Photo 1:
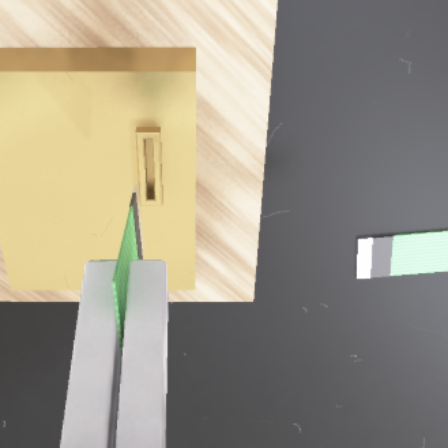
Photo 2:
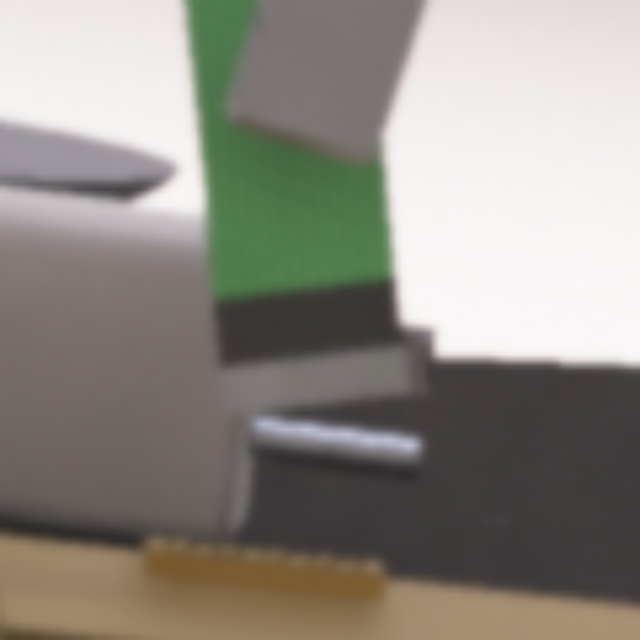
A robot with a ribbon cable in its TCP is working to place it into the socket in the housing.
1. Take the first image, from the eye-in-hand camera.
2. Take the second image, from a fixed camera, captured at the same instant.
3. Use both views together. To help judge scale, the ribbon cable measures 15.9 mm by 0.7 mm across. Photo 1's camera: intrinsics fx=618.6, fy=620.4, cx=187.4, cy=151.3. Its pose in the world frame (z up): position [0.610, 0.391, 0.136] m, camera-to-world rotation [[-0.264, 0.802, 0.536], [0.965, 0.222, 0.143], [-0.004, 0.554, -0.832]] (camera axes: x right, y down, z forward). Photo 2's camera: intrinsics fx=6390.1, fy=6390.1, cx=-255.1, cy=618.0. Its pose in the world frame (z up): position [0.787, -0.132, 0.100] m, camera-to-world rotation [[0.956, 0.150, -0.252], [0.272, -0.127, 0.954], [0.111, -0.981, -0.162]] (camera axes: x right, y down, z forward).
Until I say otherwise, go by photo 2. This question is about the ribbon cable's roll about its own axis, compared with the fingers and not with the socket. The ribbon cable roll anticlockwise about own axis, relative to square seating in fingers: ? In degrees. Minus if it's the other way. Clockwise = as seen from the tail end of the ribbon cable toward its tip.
4
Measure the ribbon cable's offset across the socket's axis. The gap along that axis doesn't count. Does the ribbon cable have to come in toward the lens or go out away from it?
out
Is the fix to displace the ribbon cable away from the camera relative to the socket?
Yes
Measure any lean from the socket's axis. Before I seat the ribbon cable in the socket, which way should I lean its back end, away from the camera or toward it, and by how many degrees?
Away from the camera, by 2 degrees.
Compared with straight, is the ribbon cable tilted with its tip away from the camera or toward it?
It's tilted with its tip away from the camera.
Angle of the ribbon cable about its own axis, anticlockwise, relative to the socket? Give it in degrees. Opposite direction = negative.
4
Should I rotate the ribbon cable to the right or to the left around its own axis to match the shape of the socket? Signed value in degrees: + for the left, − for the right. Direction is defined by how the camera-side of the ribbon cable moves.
4
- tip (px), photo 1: (139,219)
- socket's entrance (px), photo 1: (149,171)
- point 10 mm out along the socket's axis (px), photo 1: (146,198)
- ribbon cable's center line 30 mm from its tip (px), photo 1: (123,302)
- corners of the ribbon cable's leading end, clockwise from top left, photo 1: (134,184), (137,184), (144,252), (141,252)
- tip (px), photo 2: (317,403)
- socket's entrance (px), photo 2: (266,554)
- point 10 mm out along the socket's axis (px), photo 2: (280,440)
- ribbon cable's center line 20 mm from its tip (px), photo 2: (294,170)
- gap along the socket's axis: 13.7 mm
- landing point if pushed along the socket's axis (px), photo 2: (297,560)
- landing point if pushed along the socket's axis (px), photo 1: (143,180)
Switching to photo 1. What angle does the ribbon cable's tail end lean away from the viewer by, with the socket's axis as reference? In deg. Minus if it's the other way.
-13
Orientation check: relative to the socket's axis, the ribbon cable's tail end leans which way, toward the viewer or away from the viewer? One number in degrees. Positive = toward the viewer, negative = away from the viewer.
13
